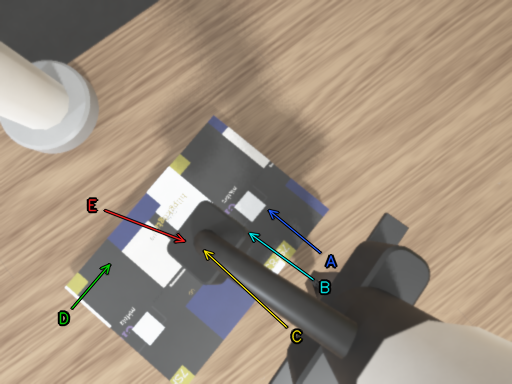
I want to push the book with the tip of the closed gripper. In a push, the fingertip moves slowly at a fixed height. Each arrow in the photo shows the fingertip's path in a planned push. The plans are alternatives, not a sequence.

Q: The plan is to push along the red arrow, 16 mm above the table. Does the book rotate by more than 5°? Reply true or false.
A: false

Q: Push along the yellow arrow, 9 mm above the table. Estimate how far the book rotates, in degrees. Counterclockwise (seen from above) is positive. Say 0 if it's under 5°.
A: 0
